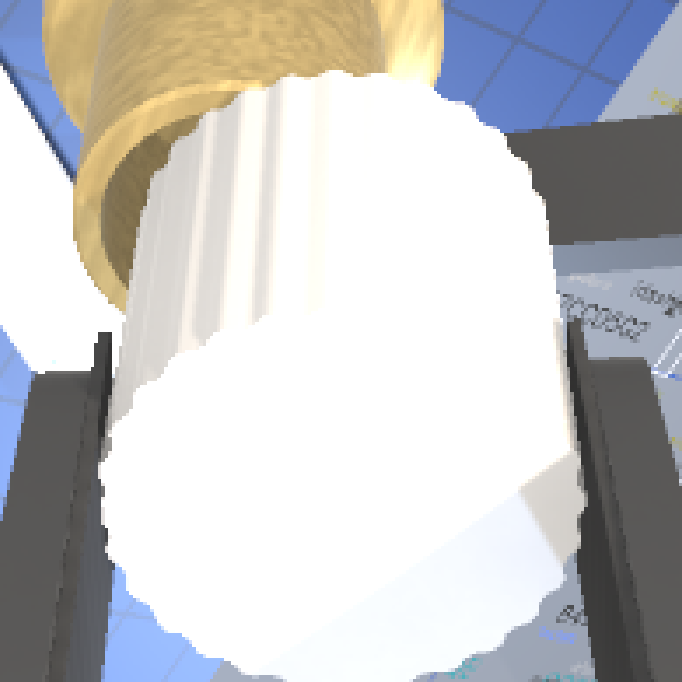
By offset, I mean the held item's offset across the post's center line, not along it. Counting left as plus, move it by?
6.9 mm

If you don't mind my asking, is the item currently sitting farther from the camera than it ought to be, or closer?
farther

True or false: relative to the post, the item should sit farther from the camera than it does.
False
